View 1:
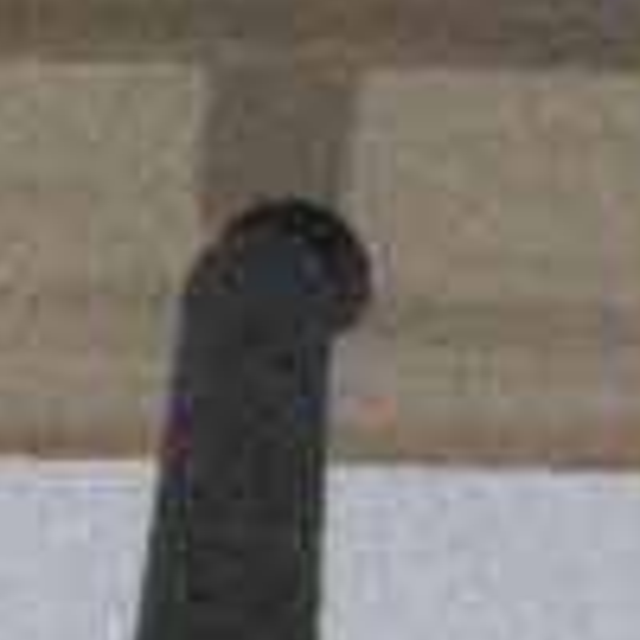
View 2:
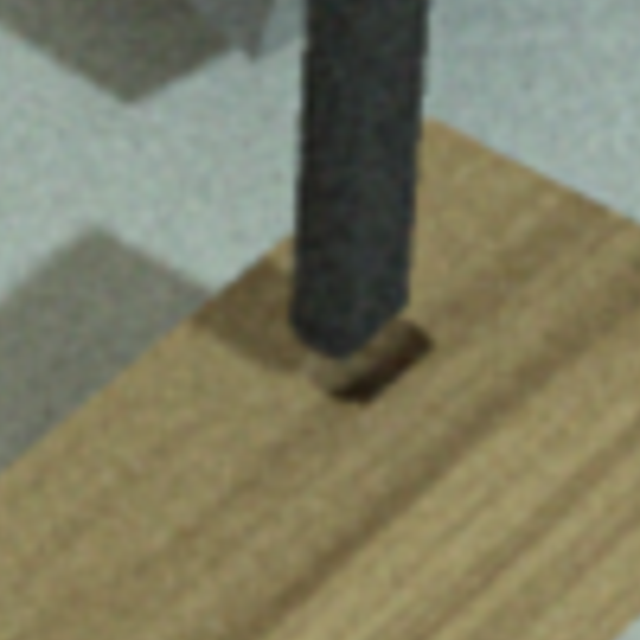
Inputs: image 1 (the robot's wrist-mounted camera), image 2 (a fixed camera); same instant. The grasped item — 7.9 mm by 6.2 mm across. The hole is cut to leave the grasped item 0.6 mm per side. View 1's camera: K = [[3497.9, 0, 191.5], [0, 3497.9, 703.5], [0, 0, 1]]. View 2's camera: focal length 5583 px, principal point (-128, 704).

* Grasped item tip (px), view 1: (258, 297)
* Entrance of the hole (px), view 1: (288, 280)
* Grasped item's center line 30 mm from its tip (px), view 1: (236, 534)
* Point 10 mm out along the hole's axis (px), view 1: (288, 339)
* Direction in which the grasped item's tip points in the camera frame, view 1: [0.05, -0.46, 0.89]
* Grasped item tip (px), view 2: (350, 320)
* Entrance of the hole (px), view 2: (368, 357)
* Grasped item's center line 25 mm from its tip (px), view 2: (368, 31)
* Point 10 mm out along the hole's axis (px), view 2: (371, 242)
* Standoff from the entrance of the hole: 4 mm
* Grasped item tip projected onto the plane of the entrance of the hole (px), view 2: (348, 368)
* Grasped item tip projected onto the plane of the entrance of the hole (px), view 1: (259, 273)

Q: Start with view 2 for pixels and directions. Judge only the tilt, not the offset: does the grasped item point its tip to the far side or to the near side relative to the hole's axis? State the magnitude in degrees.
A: Far side, 3°

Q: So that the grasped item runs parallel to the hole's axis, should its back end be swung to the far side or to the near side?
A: Far side

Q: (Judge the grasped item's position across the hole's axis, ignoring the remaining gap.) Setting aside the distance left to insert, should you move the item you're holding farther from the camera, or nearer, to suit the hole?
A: Farther

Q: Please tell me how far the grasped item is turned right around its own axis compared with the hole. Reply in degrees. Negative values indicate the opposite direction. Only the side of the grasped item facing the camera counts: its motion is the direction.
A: 1

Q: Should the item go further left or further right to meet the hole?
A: right

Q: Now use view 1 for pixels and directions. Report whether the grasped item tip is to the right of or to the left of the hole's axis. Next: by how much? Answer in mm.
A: Left, 2 mm

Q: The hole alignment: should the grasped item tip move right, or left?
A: Right
